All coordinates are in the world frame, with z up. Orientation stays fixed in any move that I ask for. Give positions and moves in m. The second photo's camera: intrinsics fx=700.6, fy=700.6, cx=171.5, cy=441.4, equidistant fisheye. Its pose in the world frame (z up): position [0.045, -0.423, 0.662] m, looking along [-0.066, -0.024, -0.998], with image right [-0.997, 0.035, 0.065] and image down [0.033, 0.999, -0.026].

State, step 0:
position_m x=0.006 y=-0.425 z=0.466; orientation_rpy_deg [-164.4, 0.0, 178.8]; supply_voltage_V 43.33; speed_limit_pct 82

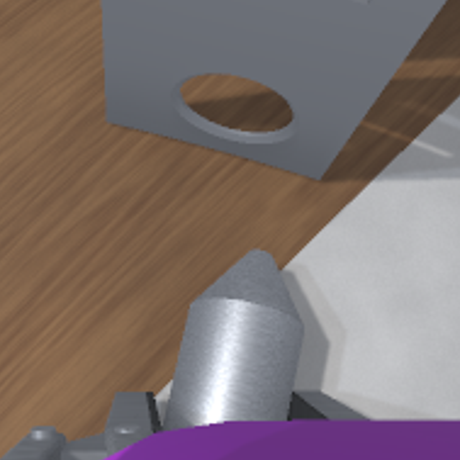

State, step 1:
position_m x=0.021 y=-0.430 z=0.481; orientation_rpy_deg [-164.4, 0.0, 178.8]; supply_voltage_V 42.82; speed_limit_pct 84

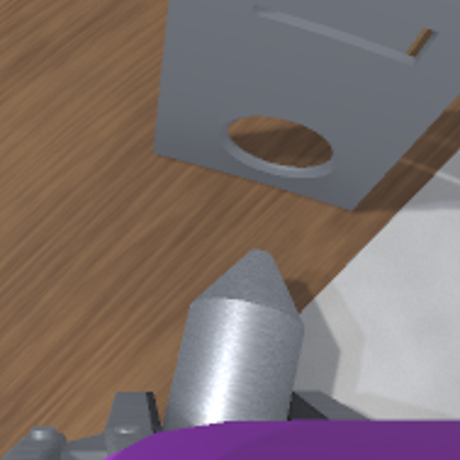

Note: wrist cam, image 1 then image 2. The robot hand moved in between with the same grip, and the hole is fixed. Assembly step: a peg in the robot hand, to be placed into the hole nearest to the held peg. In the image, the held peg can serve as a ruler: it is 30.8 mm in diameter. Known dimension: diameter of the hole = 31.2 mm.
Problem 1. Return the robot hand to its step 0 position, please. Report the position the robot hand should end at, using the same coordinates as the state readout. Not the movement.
x=0.006 y=-0.425 z=0.466
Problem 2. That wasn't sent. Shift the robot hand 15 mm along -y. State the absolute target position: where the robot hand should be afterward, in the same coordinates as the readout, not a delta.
x=0.021 y=-0.445 z=0.481
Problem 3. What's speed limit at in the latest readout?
84%
